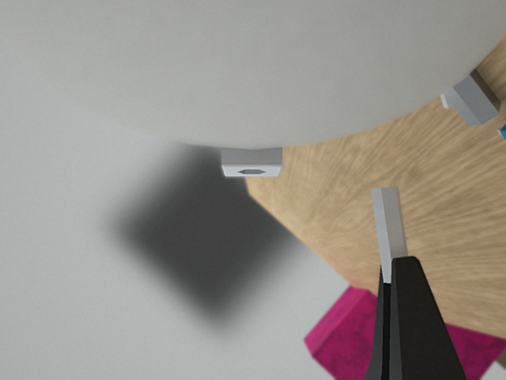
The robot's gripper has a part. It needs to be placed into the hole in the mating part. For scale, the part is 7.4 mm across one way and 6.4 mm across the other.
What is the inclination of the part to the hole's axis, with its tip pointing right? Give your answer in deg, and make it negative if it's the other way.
-6
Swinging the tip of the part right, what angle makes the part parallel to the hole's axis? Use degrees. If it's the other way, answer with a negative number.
6
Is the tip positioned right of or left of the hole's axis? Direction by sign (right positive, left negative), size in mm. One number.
34.7
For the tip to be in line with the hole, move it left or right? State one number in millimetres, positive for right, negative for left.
-34.7
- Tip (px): (384, 187)
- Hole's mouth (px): (252, 172)
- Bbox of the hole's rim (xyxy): [238, 169, 265, 174]
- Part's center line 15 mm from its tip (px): (392, 244)
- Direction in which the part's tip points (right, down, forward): [-0.13, -0.99, 0.04]
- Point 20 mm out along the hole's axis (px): (252, 247)
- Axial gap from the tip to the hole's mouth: 4.4 mm
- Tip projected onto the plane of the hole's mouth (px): (383, 170)
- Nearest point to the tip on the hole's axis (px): (252, 188)
